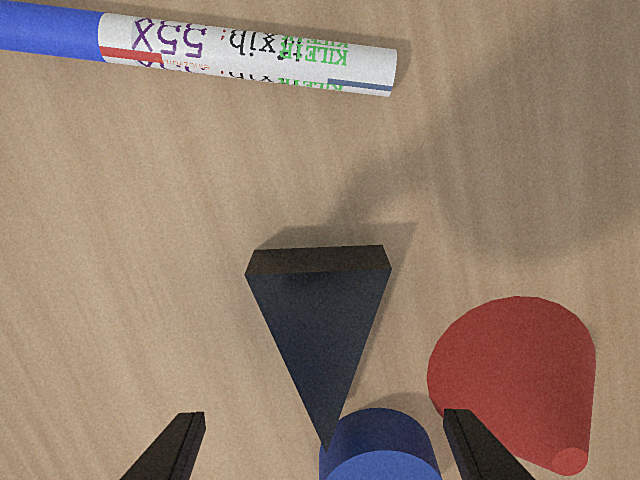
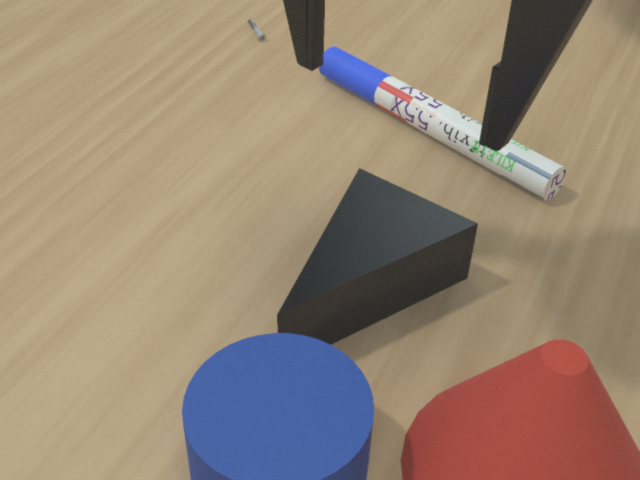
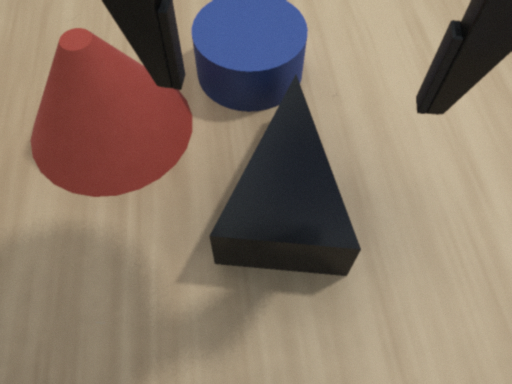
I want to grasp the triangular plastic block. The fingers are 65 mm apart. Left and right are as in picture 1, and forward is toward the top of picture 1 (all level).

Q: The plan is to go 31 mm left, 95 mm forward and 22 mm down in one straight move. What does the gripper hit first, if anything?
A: Nothing
